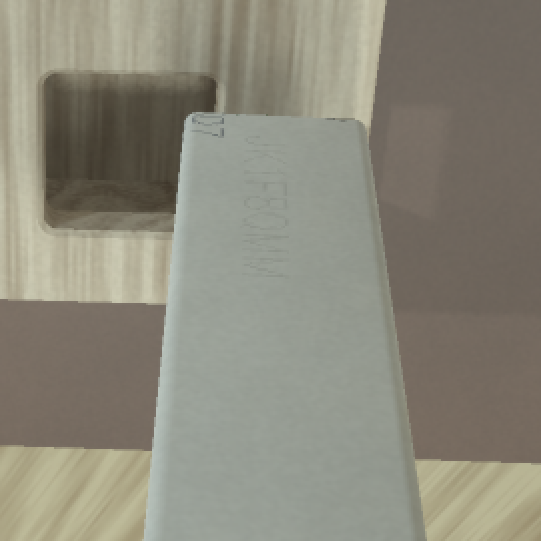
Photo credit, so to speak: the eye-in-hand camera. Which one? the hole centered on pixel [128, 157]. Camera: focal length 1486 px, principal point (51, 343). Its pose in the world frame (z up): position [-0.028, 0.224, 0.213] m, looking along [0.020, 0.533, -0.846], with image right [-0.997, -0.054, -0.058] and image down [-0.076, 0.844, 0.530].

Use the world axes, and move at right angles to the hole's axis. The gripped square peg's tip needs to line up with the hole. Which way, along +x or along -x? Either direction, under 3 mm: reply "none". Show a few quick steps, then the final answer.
Move right ≈ -15.6 mm, along [-0.99, -0.16, 0.00]
Move farther from the camera ≈ -1.4 mm, along [-0.16, 0.99, 0.00]
x: -15.6 × -0.99 + -1.4 × -0.16 = 15.7 mm
=> +x
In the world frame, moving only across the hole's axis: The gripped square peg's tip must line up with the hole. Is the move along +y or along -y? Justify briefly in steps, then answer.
Move right ≈ -15.6 mm, along [-0.99, -0.16, 0.00]
Move farther from the camera ≈ -1.4 mm, along [-0.16, 0.99, 0.00]
y: -15.6 × -0.16 + -1.4 × 0.99 = 1.1 mm
=> +y
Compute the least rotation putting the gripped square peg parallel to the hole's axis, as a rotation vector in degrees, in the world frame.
[1, -3, 0]
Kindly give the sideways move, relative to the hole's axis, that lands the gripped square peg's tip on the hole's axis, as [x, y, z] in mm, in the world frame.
[15.6, 1.0, 0.0]
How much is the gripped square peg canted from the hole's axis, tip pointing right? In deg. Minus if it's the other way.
3
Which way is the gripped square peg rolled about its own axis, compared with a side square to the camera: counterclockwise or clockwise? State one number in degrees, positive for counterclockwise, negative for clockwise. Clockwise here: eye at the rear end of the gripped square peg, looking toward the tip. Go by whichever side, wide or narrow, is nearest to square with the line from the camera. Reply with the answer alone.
-5
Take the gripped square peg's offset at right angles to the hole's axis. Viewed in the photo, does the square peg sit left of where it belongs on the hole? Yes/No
No
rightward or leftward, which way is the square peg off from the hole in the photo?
rightward
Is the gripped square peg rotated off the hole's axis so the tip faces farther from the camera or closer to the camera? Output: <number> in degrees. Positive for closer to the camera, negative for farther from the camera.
0
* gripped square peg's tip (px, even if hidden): (268, 194)
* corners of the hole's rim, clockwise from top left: (42, 74), (220, 78), (210, 236), (43, 231)
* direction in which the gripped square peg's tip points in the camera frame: [0.12, -0.54, 0.84]
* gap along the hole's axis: 9.2 mm
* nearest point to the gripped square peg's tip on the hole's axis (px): (127, 192)
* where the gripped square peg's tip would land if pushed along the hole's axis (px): (263, 159)
